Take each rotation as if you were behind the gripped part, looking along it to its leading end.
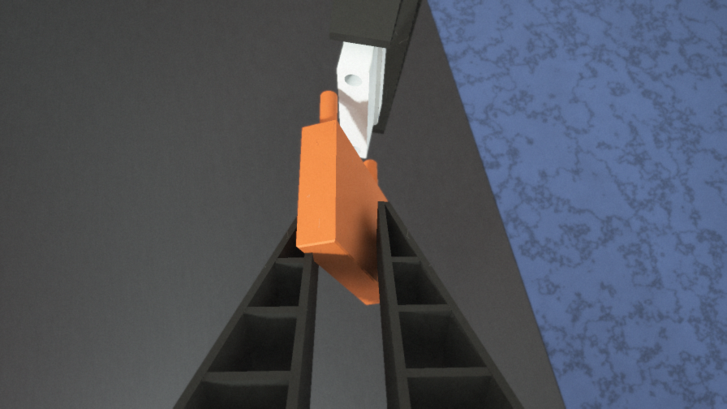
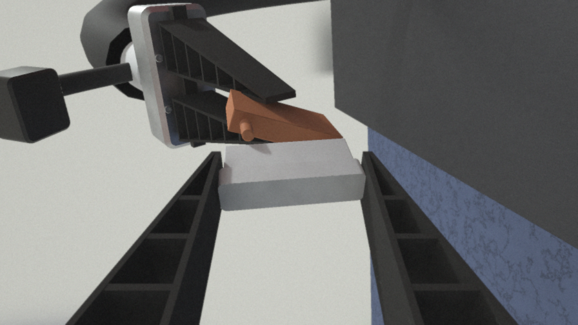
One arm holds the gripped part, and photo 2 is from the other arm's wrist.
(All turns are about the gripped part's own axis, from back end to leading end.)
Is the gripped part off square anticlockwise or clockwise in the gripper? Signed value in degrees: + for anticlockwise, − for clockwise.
21
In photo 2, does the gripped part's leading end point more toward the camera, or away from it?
Toward
